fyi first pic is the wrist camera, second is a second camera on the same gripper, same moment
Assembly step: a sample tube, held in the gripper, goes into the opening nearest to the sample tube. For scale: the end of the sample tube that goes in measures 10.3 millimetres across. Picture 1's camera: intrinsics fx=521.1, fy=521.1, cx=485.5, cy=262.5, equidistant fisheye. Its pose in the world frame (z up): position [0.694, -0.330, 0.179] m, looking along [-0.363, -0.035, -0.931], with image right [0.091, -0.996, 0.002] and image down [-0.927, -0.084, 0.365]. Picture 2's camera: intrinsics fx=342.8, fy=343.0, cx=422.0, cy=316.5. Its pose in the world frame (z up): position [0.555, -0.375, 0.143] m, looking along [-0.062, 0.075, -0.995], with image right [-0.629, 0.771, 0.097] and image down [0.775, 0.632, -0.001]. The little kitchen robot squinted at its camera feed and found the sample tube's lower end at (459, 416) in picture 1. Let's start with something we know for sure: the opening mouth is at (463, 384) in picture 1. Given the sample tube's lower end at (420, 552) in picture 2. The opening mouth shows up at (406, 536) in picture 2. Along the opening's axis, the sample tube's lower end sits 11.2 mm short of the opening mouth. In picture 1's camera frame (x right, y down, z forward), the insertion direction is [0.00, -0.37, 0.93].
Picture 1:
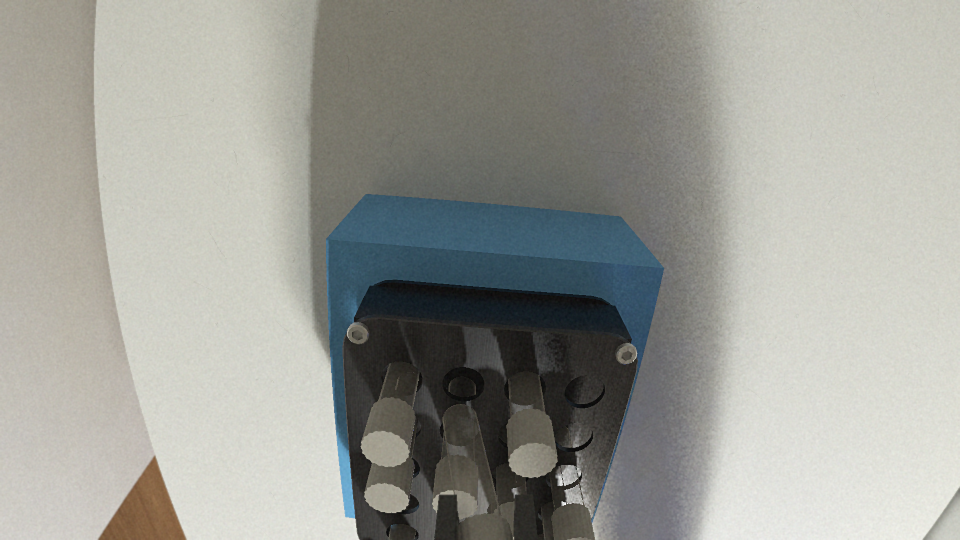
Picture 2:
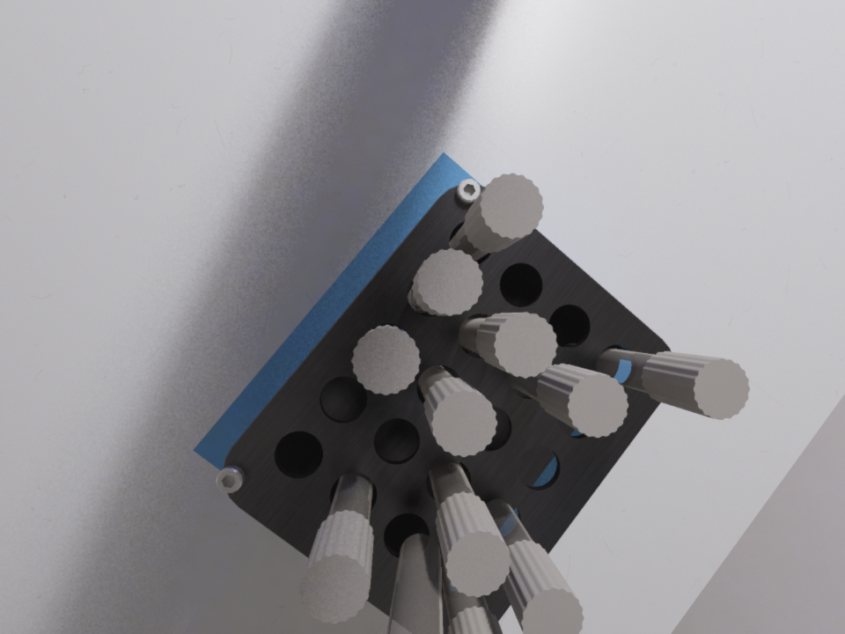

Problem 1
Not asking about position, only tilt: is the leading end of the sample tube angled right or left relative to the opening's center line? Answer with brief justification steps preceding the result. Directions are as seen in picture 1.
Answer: Leading end at (459, 416)
30 mm back along its center line: (473, 487)
If it were straight, that would be at (454, 488)
The difference has a component of 18.6 px right
At about 4.0 px/mm, that's 18.6 / 4.0 = 4.6 mm
Its tail end leans asin(4.6 / 30) = 9° that way, so its leading end points left
Answer: Left
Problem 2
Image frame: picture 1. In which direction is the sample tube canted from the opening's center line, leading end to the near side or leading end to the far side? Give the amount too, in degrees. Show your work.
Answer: If it were straight, the sample tube would be seen about 38° from end-on
It's seen about 38° from end-on
Its tail end leans 38 - 38 = 0°
Answer: 0°
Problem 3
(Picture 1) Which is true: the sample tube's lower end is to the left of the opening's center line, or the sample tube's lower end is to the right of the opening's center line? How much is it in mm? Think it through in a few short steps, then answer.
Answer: Leading end at (459, 416), opening at (463, 384)
Gap along the axis ≈ 11.2 mm
Pushed straight in, it lands at (460, 394)
Its miss has a component of 1.9 px left
Scale that way ≈ 3.2 px/mm
Offset = 1.9 / 3.2 = 0.6 mm
Answer: Left, 0.6 mm
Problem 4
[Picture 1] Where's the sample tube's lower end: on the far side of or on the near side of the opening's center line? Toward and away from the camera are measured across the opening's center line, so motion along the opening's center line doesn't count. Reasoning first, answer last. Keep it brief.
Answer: Picture 1: leading end at (459, 416), opening at (463, 384)
Picture 2: leading end at (420, 552), opening at (406, 536)
Let g be the gap along the axis, d the offset away from picture 1's camera, and s the offset to the right in picture 1
s ≈ -0.6 mm
In picture 1 it looks 9.7 mm out along the axis: 0.57 g + 0.82 d = 9.7
In picture 2 it looks 3.9 mm out along the axis: 0.54 g - 0.62 d - 0.57 s = 3.9
Solving: g = 11.2 mm, d = 4.0 mm
Answer: Far side
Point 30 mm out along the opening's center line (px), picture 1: (459, 448)
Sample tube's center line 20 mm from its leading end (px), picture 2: (416, 614)
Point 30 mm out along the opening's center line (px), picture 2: (414, 632)
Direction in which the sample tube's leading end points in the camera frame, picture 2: [0.04, 0.08, 1.00]
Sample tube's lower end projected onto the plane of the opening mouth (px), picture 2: (416, 525)
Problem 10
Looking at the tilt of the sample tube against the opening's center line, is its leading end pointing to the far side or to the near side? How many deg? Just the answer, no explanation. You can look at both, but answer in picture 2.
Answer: Far side, 6°
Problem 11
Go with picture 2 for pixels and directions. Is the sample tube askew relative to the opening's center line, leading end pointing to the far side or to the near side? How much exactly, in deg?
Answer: Far side, 6°
